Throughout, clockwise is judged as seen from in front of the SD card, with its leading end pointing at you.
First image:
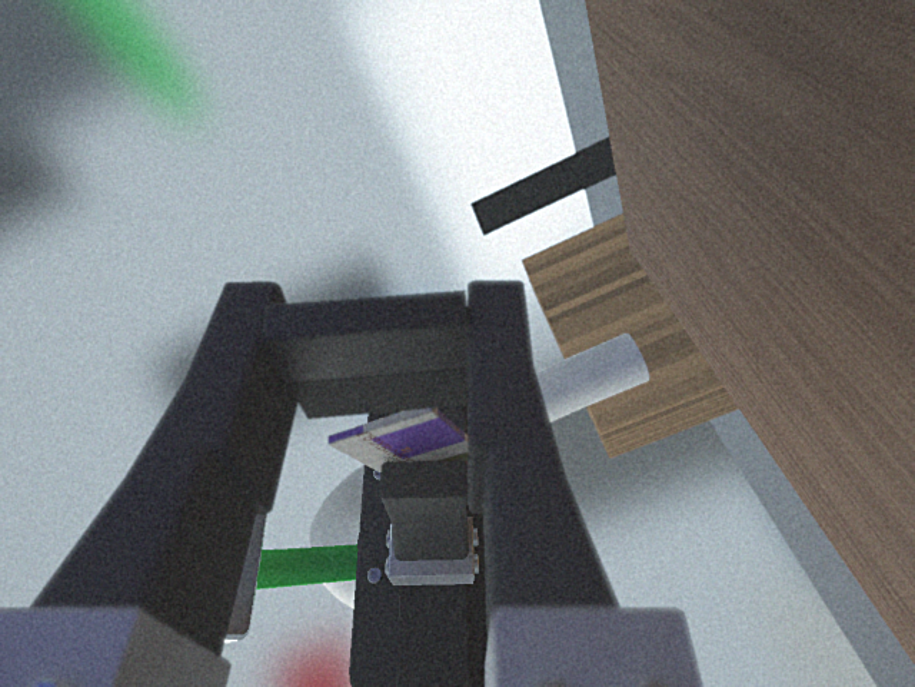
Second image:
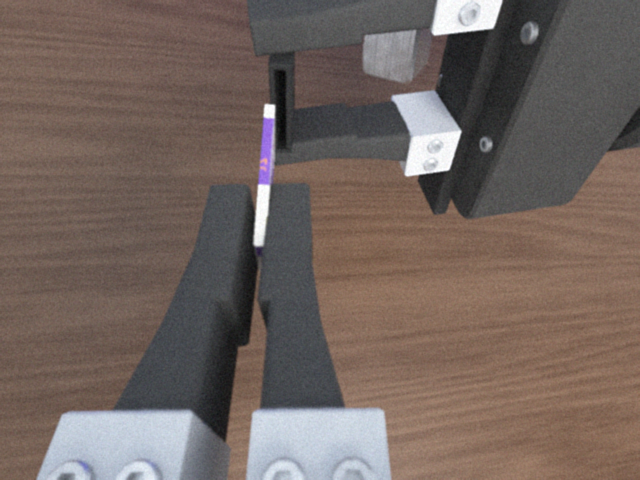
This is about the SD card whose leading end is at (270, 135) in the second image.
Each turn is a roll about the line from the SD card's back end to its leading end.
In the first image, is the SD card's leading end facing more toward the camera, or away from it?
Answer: Toward
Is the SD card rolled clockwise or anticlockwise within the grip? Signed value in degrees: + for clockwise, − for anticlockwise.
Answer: -8
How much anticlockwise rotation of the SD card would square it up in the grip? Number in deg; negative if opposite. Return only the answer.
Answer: -8
